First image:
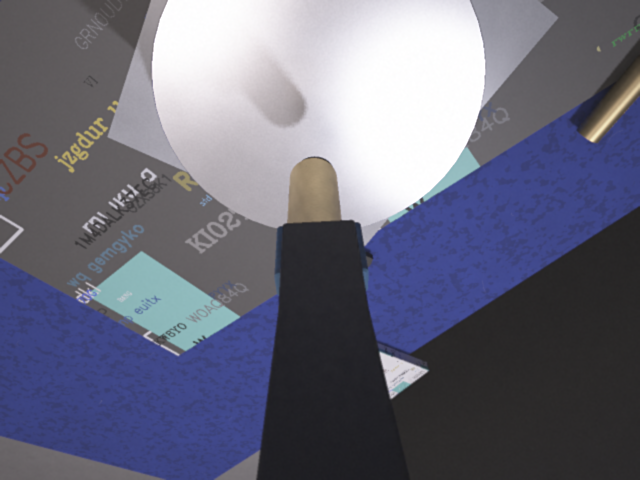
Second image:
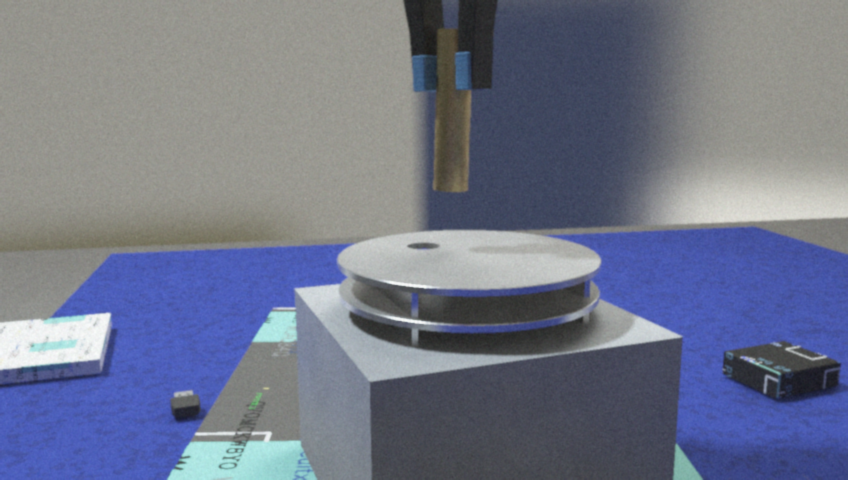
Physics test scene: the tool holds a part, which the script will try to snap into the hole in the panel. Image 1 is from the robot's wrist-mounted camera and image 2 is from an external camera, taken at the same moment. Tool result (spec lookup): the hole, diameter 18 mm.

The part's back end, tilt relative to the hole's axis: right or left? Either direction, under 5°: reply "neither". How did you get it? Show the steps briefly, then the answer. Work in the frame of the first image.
Tip at (313, 179)
20 mm back along its center line: (314, 210)
If it were straight, that would be at (314, 211)
The difference has a component of 0.6 px left
At about 2.99 px/mm, that's 0.6 / 2.99 = 0.2 mm
Its back end leans asin(0.2 / 20) = 1° that way, so its tip points right
=> neither
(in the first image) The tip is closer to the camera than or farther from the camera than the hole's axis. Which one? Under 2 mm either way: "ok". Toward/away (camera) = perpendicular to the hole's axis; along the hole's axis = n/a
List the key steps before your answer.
The first image: tip at (313, 179), hole at (314, 173)
The second image: tip at (450, 189), hole at (423, 245)
Let g be the gap along the axis, d the offset away from the first image's camera, and s the offset to the right in the first image
s ≈ -0.6 mm
In the first image it looks 2.0 mm out along the axis: 0.52 g + 0.85 d = 2.0
In the second image it looks 29.0 mm out along the axis: 0.98 g + 0.13 d - 0.17 s = 29.0
Solving: g = 31.8 mm, d = -17.1 mm
=> closer
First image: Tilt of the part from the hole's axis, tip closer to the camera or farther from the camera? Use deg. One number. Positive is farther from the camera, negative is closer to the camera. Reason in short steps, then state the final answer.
If it were straight, the part would be seen about 32° from end-on
It's seen about 31° from end-on
Its back end leans 32 - 31 = 1° closer to the camera, so its tip points farther from the camera
=> 1
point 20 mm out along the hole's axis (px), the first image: (315, 199)
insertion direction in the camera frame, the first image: [-0.04, -0.64, 0.77]
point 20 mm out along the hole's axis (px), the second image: (423, 209)
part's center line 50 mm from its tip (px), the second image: (453, 90)
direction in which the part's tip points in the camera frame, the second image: [-0.02, 0.98, 0.21]
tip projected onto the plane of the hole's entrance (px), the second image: (450, 249)
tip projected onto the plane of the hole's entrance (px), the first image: (311, 139)
